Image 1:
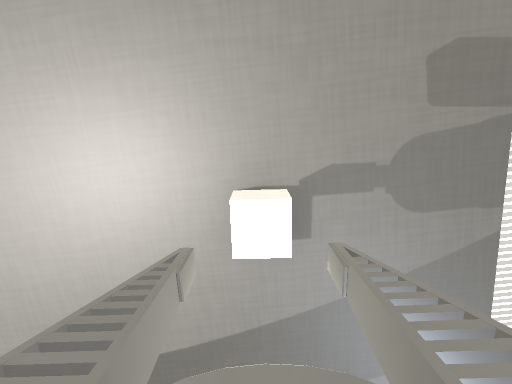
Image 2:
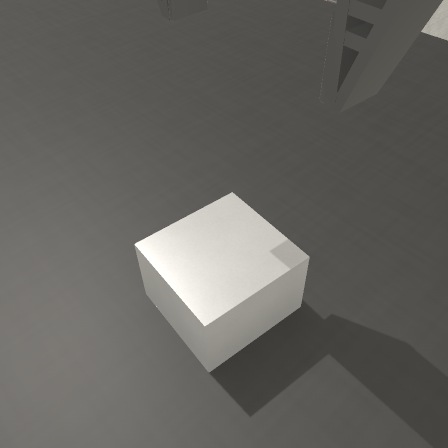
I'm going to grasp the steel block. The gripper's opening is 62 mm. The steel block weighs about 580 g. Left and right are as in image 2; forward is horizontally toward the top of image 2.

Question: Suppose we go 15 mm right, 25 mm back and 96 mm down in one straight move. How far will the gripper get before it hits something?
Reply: About 78 mm
